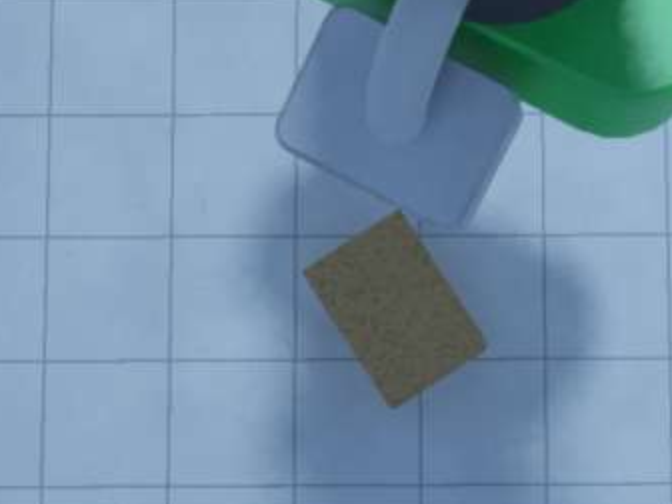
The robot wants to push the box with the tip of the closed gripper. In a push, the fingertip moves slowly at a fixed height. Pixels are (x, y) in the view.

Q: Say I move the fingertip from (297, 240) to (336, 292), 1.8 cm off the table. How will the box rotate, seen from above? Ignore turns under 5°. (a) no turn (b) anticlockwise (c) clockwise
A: b
